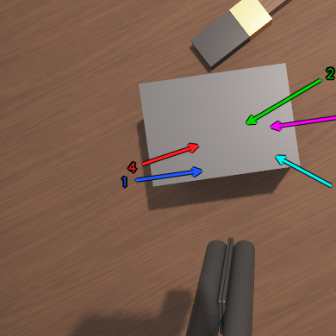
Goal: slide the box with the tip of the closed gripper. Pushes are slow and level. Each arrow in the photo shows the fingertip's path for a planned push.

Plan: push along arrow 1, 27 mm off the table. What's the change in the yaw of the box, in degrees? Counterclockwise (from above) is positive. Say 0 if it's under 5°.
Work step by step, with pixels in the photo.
The push goes from (136, 180) to (200, 171).
In the photo, it goes mostly right.
The center of mass is at (224, 129).
The push's line passes below the center of mass.
Pushing right, below the center of mass, turns it counterclockwise.
Answer: 17
